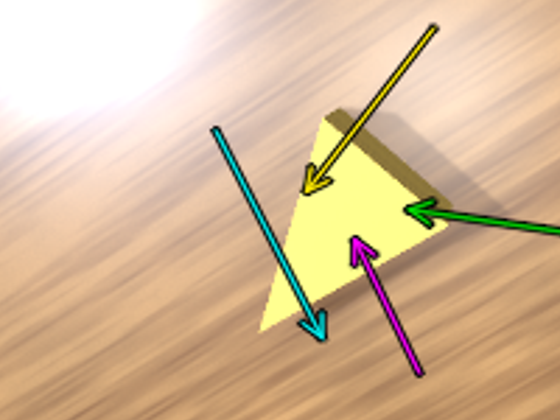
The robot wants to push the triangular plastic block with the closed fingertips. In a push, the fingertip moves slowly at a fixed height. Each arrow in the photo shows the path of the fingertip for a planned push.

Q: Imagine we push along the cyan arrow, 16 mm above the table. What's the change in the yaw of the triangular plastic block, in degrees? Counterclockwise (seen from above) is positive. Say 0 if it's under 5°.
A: 38

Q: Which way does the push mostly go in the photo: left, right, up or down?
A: down

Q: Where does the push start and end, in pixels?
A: From [215, 130] to [322, 337]
